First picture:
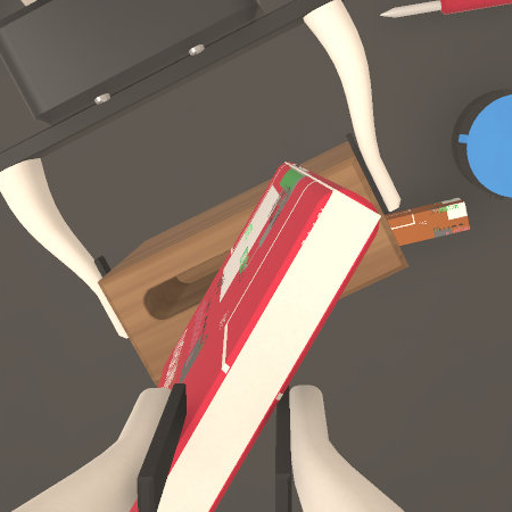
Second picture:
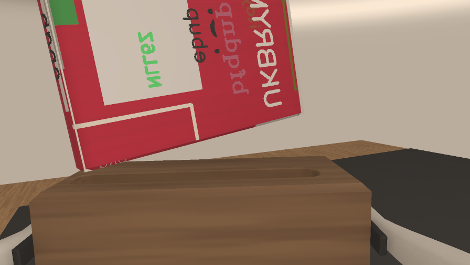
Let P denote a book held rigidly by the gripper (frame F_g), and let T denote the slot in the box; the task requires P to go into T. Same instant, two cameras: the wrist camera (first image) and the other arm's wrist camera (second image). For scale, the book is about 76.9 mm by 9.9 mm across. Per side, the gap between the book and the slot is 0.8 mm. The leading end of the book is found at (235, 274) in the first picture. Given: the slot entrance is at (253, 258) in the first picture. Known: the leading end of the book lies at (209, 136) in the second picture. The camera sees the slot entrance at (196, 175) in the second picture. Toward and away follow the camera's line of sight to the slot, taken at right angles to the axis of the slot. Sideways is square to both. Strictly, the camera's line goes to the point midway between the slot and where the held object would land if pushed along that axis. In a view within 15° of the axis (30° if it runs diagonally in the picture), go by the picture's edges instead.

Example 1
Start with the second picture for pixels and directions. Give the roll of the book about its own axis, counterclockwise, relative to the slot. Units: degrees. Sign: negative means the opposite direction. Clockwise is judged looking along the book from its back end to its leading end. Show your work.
Across its leading end, its midline runs from (80, 170) to (295, 114)
Matched to the slot, that would run from (91, 156) to (327, 117)
So it's rolled about 33° counterclockwise
=> 33
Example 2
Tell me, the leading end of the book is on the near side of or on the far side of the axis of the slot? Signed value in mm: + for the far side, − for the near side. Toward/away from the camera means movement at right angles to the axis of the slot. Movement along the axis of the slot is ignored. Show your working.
The second picture: leading end at (209, 136), slot at (196, 175)
The first picture: leading end at (235, 274), slot at (253, 258)
Let g be the gap along the axis, d the offset away from the second picture's camera, and s the offset to the right in the second picture
s ≈ 4.6 mm
In the second picture it looks 11.8 mm out along the axis: 0.96 g + 0.26 d - 0.01 s = 11.8
In the first picture it looks -3.2 mm across the axis (right is positive): 0.81 d - 0.59 s = -3.2
Solving: g = 12.5 mm, d = -0.6 mm
=> -0.6
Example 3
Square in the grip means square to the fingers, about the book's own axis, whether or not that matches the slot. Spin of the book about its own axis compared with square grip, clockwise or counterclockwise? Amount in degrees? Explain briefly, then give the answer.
Across its leading end, its midline runs from (80, 170) to (295, 114)
Square in the fingers, that would run from (121, 175) to (254, 117)
So it's rolled about 30° clockwise
=> 30 deg clockwise
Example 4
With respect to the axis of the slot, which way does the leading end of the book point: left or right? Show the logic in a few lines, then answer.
Leading end at (209, 136)
30 mm back along its center line: (192, 40)
If it were straight, that would be at (206, 38)
The difference has a component of 13.6 px left
At about 3.32 px/mm, that's 13.6 / 3.32 = 4.1 mm
Its back end leans asin(4.1 / 30) = 8° that way, so its leading end points right
=> Right
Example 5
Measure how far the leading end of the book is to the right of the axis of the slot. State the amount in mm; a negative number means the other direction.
4.6
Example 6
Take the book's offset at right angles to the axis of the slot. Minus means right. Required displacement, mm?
4.6 mm
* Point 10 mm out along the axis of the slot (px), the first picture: (250, 266)
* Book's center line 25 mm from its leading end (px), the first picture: (234, 292)
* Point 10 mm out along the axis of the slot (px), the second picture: (195, 144)
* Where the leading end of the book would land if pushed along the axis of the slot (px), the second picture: (211, 175)
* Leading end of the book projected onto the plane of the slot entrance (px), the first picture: (240, 264)
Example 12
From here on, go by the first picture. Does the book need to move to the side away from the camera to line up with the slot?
No
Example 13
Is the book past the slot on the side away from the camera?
Yes
